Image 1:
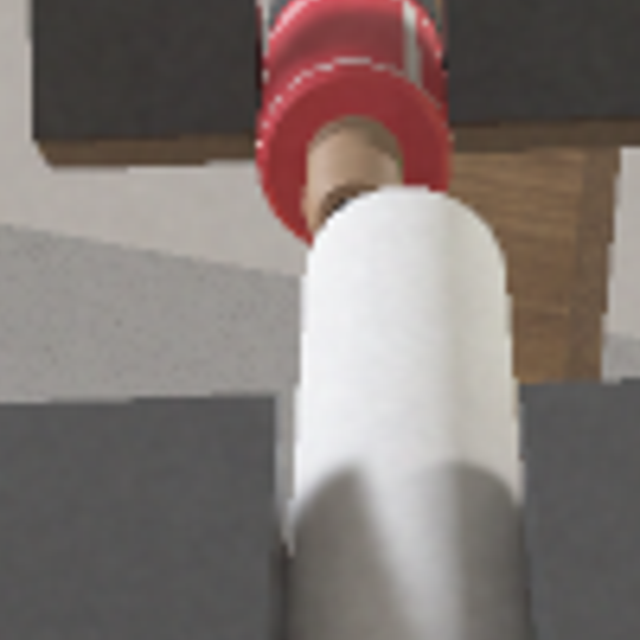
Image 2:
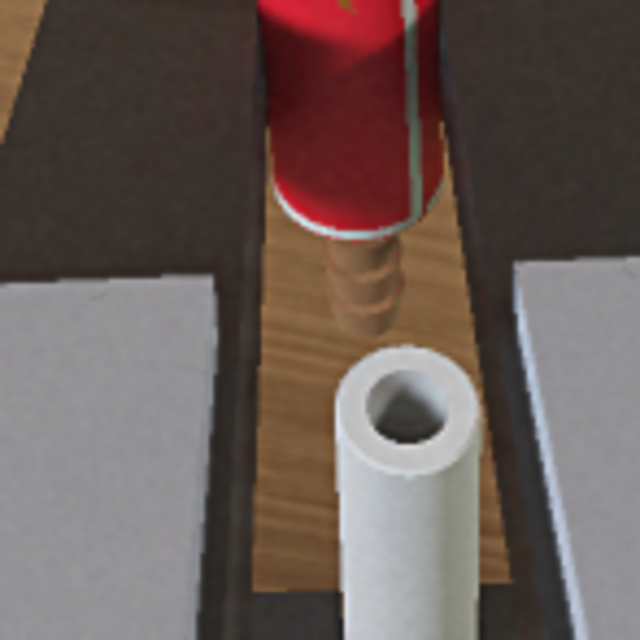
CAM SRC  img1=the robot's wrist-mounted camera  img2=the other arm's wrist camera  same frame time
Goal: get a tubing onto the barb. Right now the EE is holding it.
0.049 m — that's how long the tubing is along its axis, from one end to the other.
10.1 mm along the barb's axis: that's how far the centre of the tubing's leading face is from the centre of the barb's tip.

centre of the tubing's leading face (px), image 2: (407, 406)
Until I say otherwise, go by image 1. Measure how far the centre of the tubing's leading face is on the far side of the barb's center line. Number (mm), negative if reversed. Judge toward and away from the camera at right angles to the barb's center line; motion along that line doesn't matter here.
0.3
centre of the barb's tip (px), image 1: (354, 221)
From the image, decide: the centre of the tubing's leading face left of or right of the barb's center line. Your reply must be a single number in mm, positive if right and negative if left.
2.6
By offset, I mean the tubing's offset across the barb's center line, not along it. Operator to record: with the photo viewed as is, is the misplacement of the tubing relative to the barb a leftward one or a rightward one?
Rightward
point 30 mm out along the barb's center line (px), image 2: (381, 592)
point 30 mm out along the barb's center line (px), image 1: (355, 396)
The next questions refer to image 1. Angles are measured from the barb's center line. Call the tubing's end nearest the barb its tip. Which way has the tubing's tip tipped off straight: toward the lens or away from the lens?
Toward the lens, by 6.3°.
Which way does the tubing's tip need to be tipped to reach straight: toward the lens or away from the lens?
Away from the lens, by 6.3°.
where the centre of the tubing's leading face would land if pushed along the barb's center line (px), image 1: (402, 226)
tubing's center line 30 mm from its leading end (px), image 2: (410, 630)
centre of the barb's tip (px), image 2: (366, 313)
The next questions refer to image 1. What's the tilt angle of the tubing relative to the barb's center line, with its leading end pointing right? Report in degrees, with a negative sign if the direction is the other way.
0.8
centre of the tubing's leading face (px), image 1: (405, 280)
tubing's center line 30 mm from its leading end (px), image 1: (408, 550)
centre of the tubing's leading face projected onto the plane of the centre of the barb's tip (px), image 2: (403, 307)
